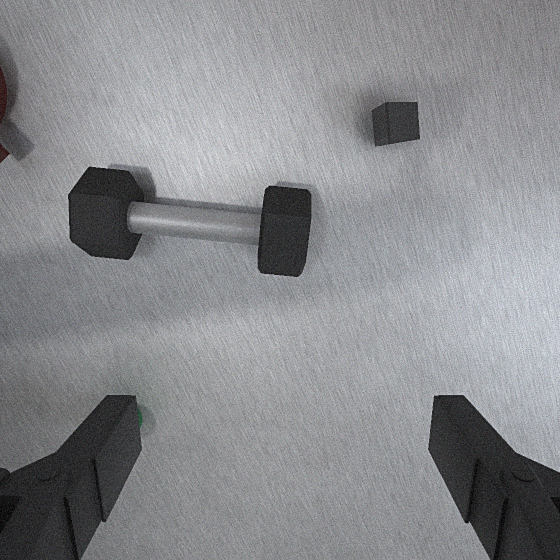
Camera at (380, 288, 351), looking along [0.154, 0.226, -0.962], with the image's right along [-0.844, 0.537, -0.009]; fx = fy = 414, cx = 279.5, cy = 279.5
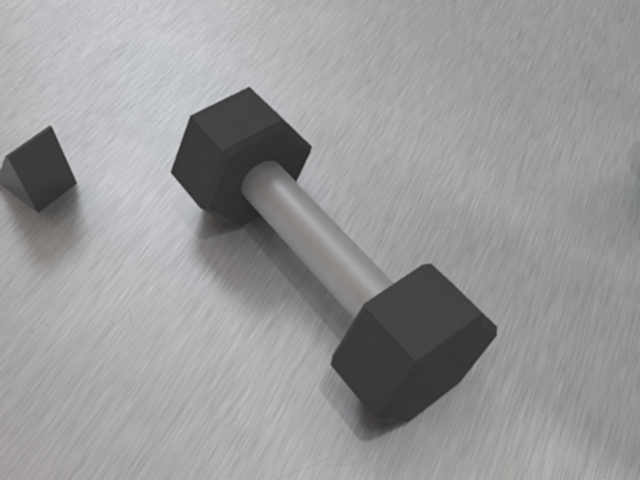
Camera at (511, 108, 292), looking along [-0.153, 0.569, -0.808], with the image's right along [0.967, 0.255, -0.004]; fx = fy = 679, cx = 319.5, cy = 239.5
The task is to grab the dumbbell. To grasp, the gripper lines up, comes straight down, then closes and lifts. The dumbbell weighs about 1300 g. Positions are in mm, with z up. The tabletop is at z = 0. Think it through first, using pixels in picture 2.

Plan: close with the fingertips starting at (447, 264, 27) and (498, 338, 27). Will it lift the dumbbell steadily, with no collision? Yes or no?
Open fingertips: (274, 286) and (412, 188)
Their height above the table: 27 mm
Way in: clear.
The fingers overlap it by 15 mm from their tips.
Width at the pads: 24 mm
Once gripped, the pads press on it head-on.
Weight: about 1300 g
Center of mass: (320, 243), 3 mm horizontally from the middle of where it's gripped
The pads can hold that.
Answer: Yes
